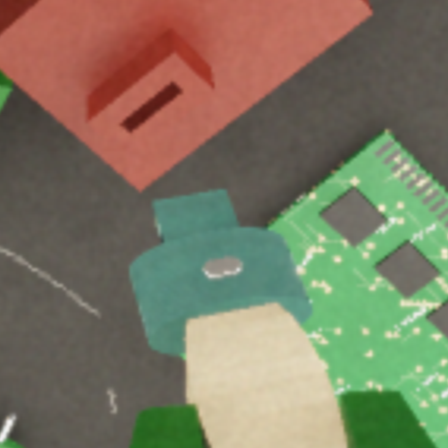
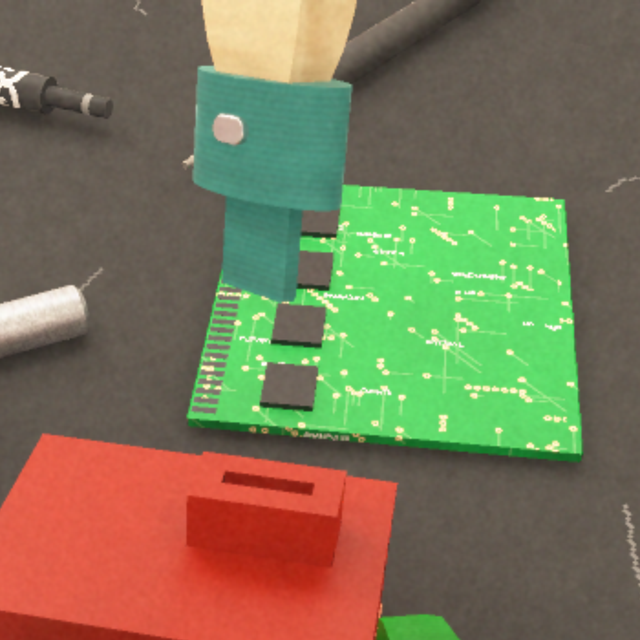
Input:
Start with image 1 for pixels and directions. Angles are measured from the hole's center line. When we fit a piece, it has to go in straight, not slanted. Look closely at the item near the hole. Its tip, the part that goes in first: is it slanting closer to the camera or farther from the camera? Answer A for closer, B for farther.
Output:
A
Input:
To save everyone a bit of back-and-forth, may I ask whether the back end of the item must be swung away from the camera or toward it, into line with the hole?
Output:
Toward
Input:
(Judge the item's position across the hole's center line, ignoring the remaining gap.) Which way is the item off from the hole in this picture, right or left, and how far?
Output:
Right, 3 mm
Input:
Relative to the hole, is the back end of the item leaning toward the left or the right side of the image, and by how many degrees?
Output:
Toward the right side, 9 degrees
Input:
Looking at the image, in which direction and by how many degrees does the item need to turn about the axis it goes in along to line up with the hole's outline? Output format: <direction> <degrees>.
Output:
counterclockwise 40
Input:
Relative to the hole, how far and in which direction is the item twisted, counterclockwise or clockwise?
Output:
It's twisted 40° clockwise.
